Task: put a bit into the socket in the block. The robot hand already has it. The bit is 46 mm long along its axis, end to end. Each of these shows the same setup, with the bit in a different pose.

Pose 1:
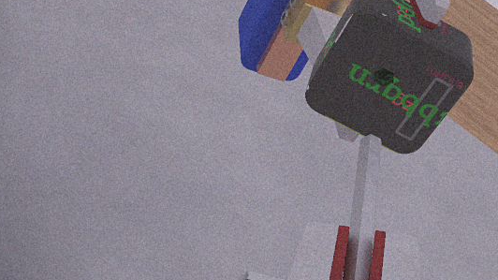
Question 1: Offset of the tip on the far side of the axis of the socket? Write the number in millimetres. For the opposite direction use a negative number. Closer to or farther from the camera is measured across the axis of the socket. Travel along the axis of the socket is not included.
1.7
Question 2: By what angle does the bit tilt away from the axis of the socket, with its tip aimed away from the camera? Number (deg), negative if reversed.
-2
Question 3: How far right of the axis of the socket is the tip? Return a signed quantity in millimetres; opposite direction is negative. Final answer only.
-0.8
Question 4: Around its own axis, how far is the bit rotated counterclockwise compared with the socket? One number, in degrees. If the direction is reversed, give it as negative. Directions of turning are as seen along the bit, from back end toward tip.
1

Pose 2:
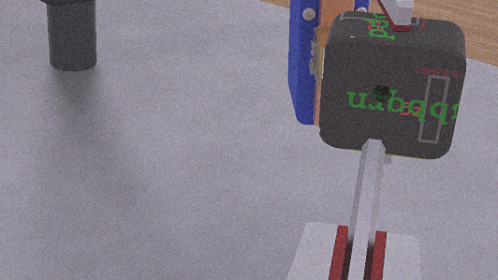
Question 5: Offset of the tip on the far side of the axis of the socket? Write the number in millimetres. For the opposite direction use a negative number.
0.0
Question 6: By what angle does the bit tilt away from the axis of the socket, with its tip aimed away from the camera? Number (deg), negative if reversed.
0
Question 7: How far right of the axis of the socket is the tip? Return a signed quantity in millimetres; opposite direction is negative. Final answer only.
0.0
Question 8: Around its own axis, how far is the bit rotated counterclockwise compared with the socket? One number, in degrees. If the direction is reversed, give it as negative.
0

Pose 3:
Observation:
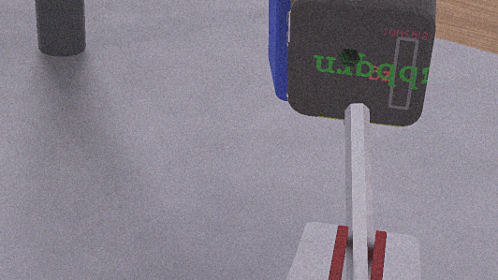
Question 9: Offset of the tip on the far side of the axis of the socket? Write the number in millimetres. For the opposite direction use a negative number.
-1.9
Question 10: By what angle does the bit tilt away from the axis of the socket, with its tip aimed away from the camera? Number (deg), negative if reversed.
-19
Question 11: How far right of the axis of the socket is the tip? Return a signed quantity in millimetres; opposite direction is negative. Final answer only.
4.3
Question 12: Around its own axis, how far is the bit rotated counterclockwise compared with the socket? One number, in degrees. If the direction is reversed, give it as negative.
5

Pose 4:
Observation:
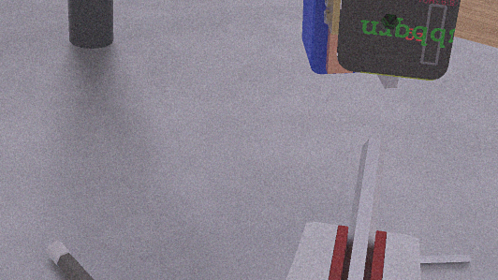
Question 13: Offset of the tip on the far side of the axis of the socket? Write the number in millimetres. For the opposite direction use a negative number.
-0.1
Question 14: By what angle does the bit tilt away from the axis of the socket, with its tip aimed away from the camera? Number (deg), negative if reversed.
0
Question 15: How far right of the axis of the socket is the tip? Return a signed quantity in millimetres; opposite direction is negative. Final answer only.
0.2
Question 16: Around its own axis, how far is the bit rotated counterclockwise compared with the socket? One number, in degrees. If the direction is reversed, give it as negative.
0

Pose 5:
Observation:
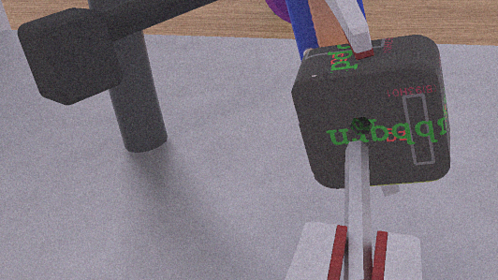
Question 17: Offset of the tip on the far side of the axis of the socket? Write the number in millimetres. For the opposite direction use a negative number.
-1.3
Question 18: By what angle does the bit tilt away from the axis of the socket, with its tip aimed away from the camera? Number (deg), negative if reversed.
2
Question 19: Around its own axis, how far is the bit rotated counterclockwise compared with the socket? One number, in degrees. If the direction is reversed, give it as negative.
0

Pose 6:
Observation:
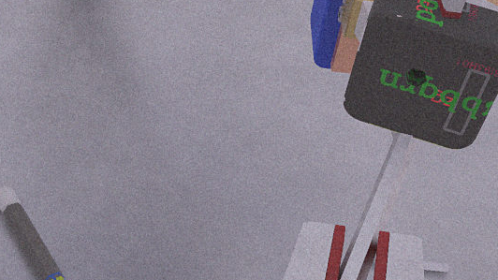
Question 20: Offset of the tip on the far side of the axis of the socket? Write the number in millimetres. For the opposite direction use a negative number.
1.9
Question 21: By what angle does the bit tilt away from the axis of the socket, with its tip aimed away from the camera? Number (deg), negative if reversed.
1
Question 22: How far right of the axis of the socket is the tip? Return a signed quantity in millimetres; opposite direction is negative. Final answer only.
0.9
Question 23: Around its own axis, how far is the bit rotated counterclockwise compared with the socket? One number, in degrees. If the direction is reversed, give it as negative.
10

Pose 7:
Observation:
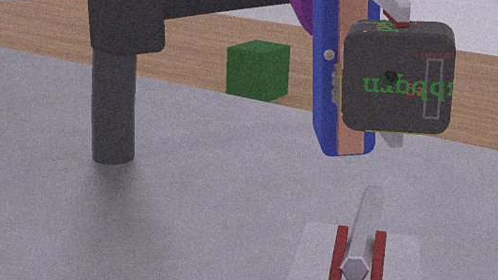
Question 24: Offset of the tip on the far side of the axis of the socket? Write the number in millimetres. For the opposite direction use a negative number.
5.3
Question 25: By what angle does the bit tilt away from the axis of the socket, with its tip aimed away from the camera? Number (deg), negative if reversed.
11
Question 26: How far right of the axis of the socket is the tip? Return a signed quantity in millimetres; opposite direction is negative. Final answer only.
0.9
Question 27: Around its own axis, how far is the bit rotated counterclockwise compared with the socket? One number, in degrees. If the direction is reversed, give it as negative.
2
